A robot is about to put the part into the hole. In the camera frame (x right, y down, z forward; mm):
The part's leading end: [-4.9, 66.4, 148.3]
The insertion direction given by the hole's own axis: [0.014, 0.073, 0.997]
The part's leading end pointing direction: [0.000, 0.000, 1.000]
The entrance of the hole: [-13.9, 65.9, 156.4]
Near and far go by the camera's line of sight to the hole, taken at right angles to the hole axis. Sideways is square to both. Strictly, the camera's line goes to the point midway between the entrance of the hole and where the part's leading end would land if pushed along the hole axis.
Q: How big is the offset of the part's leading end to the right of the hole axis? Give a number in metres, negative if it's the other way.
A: 0.0092
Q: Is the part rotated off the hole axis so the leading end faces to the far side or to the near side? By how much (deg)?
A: 4° to the near side
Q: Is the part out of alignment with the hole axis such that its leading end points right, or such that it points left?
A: left
